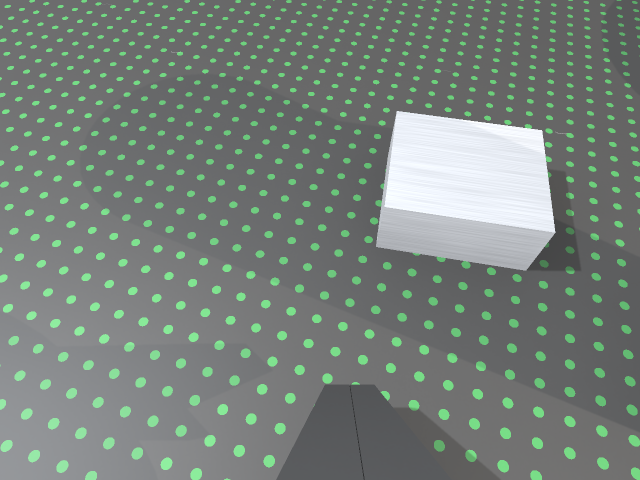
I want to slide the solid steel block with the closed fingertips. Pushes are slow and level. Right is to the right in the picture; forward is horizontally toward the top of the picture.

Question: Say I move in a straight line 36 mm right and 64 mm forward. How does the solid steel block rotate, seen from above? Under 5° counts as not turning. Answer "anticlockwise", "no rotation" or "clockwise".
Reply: no rotation

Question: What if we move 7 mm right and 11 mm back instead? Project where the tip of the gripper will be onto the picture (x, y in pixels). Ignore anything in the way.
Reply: (377, 436)
